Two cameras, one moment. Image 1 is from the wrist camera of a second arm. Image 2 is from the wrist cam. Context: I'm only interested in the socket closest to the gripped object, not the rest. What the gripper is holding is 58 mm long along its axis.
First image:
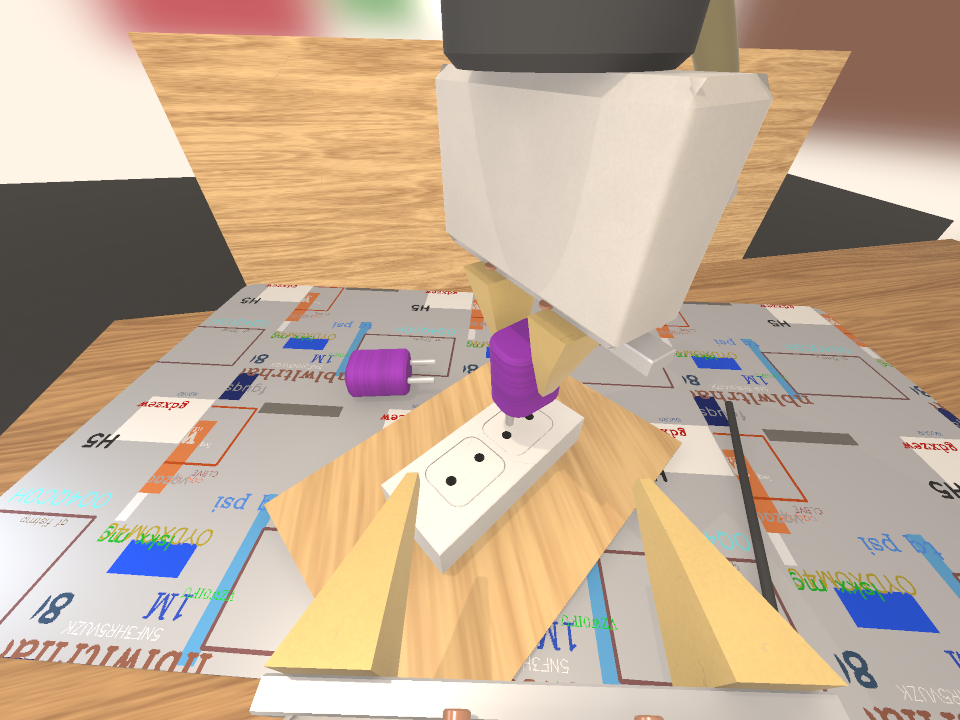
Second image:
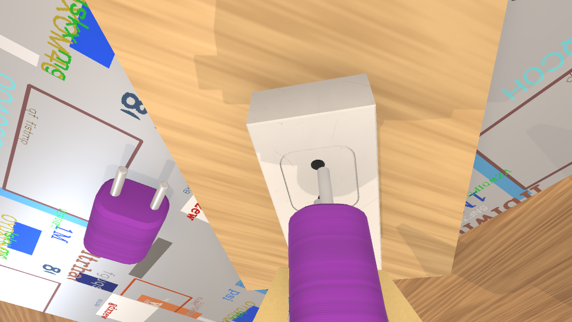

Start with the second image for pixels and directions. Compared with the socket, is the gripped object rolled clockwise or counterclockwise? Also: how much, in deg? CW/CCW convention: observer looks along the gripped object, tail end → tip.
Clockwise, 12°
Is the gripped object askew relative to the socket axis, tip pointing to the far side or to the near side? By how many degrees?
Near side, 6°
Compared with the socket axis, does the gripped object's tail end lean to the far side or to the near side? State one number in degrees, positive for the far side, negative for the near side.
6
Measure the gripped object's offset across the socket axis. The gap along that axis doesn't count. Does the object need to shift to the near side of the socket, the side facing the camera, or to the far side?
far
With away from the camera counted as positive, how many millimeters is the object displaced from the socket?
-3.6 mm
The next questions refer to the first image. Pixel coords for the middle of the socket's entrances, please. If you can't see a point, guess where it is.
[518, 425]
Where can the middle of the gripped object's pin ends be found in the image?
[523, 415]
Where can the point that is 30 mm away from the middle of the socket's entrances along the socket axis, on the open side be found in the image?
[523, 387]
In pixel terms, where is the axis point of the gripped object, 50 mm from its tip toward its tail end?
[527, 350]
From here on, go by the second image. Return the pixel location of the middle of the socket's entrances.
[321, 182]
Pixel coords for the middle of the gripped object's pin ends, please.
[321, 186]
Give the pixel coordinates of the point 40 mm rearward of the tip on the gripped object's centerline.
[331, 291]
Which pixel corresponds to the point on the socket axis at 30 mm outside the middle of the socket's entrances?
[325, 246]
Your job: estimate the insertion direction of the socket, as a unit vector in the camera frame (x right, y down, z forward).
[0.03, -0.67, 0.75]
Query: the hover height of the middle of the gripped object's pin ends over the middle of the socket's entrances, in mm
5.8 mm
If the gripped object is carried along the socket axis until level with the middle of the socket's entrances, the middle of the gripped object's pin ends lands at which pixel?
[320, 175]
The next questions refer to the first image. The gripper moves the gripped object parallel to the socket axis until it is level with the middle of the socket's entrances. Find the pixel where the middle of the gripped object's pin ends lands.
[522, 422]
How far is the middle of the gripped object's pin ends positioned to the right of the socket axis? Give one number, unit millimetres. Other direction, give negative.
2.2
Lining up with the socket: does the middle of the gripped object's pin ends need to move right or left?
Left
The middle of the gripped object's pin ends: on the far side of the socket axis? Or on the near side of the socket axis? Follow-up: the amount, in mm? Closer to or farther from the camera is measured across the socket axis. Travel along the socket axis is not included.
Far side, 2.9 mm
